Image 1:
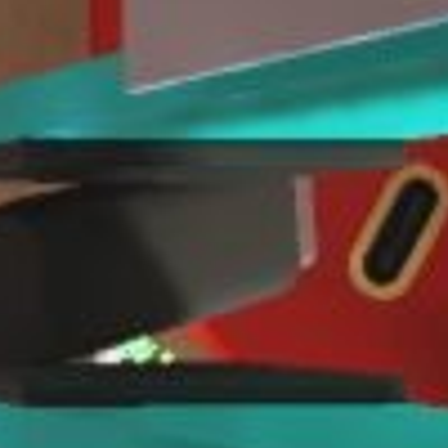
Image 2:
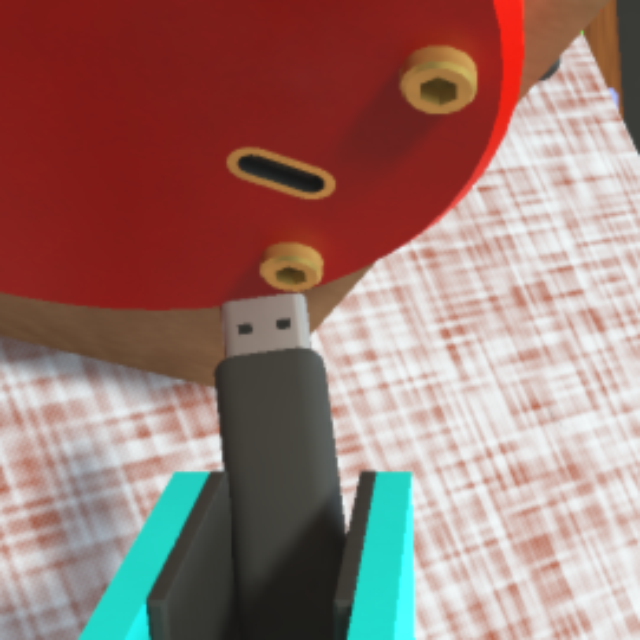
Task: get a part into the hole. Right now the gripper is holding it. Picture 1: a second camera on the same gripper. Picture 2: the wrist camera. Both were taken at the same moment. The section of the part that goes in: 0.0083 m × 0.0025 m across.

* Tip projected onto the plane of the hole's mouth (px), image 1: (366, 212)
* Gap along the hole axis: 12.9 mm
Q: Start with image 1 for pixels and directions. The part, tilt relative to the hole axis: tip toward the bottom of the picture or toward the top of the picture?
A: Up
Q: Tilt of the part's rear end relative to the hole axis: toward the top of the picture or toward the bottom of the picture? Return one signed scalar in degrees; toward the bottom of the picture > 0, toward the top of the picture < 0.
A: 9
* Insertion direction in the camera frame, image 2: [0.00, -0.93, 0.37]
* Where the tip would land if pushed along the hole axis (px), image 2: (270, 190)
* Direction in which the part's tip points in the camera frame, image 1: [0.66, -0.12, 0.74]
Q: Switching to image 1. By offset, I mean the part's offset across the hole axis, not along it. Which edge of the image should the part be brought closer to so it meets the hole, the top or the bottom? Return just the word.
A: bottom
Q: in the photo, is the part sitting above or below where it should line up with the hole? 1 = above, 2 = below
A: 1
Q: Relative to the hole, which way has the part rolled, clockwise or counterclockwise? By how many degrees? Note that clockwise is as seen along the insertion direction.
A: 30° counterclockwise
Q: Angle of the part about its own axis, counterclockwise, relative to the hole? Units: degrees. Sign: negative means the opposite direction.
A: 30
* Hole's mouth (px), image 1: (400, 231)
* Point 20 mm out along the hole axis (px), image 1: (292, 228)
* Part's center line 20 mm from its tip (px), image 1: (159, 247)
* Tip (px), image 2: (262, 301)
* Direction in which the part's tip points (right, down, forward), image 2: [-0.15, -0.94, 0.30]
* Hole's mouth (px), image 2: (281, 173)
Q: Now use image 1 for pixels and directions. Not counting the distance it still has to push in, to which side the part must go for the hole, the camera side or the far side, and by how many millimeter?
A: To the camera side, 2.7 mm.
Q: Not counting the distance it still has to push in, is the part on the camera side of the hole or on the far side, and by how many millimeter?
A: On the far side, 2.7 mm.
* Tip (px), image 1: (298, 209)
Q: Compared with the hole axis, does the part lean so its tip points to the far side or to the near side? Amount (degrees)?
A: 4° to the near side
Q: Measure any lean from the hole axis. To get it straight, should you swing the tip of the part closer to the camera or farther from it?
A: farther
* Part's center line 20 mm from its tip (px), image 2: (284, 495)
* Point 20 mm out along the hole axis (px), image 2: (270, 353)
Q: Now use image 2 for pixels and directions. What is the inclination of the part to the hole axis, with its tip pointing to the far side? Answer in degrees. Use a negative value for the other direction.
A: -3
